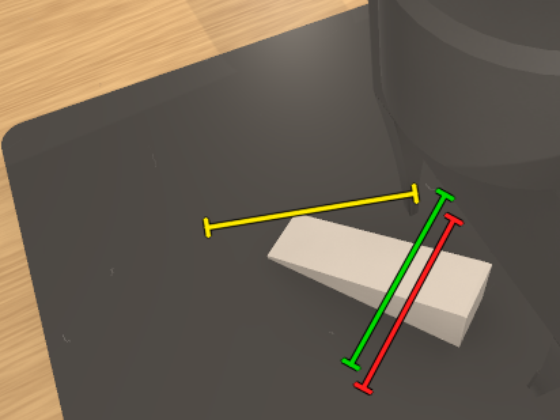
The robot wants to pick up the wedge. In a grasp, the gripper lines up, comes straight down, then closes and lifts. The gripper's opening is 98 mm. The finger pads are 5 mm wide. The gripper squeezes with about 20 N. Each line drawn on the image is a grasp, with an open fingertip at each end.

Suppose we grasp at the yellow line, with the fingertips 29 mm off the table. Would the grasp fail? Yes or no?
Yes
